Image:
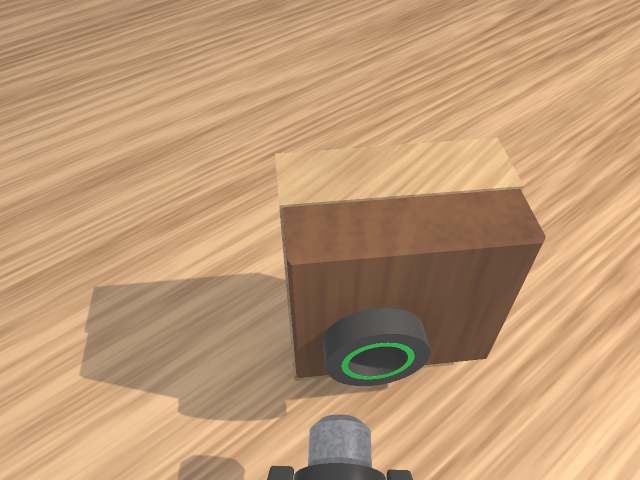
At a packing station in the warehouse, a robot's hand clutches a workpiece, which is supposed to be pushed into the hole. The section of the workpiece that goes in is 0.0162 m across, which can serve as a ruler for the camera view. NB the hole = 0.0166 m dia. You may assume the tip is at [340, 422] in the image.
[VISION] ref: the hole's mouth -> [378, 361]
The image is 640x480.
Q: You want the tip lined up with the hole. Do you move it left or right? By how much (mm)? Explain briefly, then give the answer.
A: Tip at [340, 422], hole at [378, 361]
Gap along the axis ≈ 12.8 mm
Pushed straight in, it lands at [334, 378]
Its miss has a component of 46.1 px left
Scale that way ≈ 3.6 px/mm
Offset = 46.1 / 3.6 = 12.8 mm
Answer: 12.8 mm right

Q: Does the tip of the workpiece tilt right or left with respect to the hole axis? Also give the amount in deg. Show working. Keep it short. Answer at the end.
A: Tip at [340, 422]
10 mm back along its center line: [339, 461]
If it were straight, that would be at [345, 461]
The difference has a component of 5.5 px left
At about 3.94 px/mm, that's 5.5 / 3.94 = 1.4 mm
Its tail end leans asin(1.4 / 10) = 8° that way, so its tip points right
Answer: 8° right

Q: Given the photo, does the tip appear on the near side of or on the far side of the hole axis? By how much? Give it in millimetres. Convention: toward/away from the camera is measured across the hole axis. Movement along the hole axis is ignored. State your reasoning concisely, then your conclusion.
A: Tip at [340, 422], hole at [378, 361]
Gap along the axis ≈ 12.8 mm
Pushed straight in, it lands at [334, 378]
Its miss has a component of 9.6 px to the far side
Scale that way ≈ 1.66 px/mm
Offset = 9.6 / 1.66 = 5.8 mm
Answer: 5.8 mm to the far side
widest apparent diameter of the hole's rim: 61 px
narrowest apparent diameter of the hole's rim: 28 px
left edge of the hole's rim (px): [348, 366]
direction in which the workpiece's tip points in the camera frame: [0.03, -0.75, 0.66]
